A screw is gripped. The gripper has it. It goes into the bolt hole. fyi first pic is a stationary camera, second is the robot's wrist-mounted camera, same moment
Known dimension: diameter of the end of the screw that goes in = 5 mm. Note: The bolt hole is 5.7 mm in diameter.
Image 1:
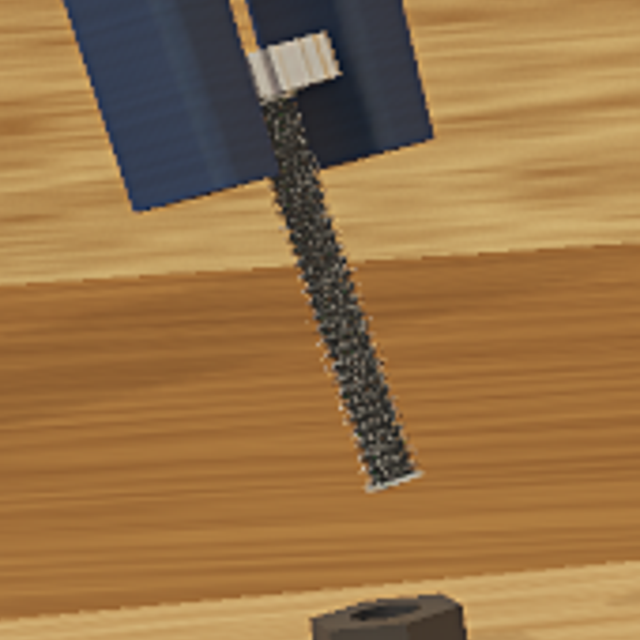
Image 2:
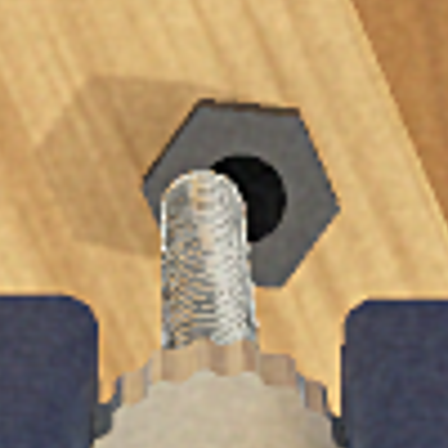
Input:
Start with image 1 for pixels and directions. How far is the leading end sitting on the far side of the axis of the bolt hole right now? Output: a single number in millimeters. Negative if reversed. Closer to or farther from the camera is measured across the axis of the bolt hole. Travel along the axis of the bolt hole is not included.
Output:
+1.2
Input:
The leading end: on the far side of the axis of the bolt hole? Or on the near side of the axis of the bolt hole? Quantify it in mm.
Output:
Far side, 1.2 mm
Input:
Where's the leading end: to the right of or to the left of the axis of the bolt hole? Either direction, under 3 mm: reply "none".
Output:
none
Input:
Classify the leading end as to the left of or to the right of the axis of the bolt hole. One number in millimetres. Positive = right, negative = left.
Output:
+2.3
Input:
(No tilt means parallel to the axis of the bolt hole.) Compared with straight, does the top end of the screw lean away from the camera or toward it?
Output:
away
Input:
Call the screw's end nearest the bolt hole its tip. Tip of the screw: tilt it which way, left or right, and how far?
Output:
10° to the left
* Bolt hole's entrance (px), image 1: [385, 611]
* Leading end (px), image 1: [395, 484]
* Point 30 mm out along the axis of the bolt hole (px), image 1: [327, 237]
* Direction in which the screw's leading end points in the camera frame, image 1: [0.29, 0.95, 0.13]
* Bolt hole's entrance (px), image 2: [241, 199]
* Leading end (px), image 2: [202, 209]
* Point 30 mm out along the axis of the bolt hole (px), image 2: [251, 292]
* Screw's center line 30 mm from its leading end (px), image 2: [215, 439]
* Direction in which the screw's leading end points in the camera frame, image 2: [-0.03, -0.45, 0.89]
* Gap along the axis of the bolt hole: 9.7 mm
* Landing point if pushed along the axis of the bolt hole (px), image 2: [201, 184]
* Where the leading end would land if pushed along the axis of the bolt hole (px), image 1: [414, 604]
